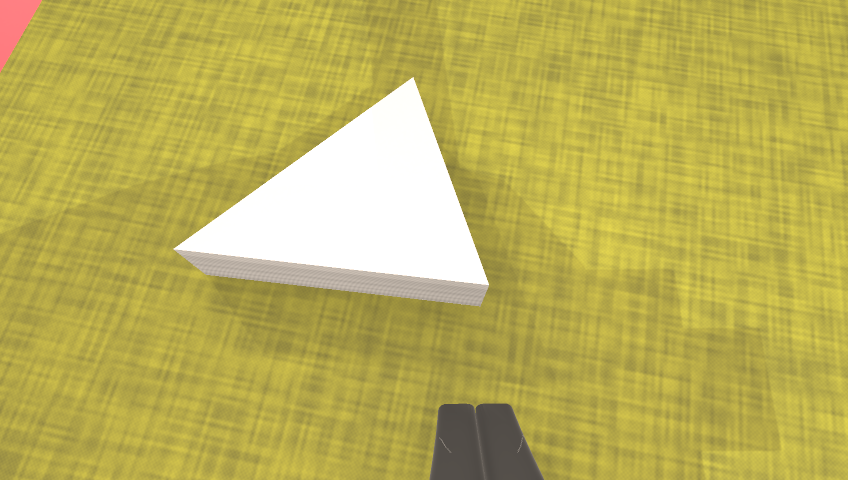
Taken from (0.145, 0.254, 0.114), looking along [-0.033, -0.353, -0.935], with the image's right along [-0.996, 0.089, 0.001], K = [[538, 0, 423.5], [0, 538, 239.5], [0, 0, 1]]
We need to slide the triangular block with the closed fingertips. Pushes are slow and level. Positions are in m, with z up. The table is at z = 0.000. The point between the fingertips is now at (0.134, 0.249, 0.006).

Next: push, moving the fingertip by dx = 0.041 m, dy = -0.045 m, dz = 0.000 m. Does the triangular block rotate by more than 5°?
Yes.

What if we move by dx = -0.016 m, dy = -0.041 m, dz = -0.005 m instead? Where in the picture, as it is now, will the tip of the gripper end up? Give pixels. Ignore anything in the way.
(520, 221)

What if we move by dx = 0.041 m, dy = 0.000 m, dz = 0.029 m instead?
(199, 427)
